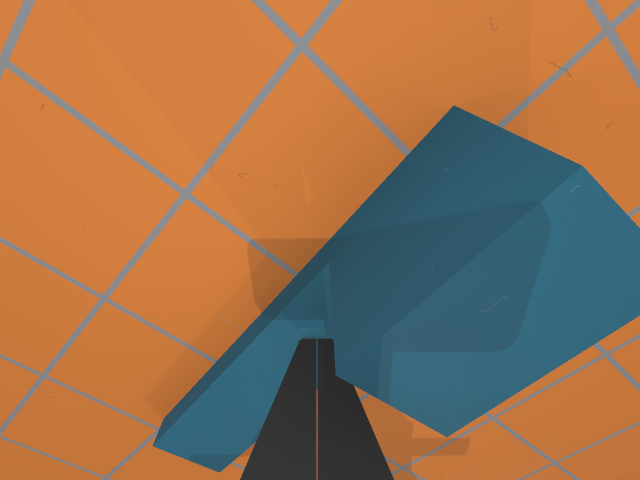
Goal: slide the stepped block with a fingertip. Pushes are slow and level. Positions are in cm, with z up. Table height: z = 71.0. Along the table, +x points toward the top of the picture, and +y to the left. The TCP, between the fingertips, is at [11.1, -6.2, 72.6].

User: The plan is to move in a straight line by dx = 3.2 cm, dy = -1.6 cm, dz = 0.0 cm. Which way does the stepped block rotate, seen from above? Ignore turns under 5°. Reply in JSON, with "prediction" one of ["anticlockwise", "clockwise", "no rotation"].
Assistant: {"prediction": "no rotation"}

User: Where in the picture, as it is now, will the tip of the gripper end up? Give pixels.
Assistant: [377, 253]

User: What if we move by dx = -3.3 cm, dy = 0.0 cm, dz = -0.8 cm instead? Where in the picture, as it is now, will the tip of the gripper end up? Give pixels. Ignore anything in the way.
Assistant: [317, 391]

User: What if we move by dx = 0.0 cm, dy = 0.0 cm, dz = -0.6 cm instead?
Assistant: [316, 328]

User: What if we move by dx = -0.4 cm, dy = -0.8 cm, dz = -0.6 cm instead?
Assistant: [340, 339]

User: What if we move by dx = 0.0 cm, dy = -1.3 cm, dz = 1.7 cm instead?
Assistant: [364, 388]
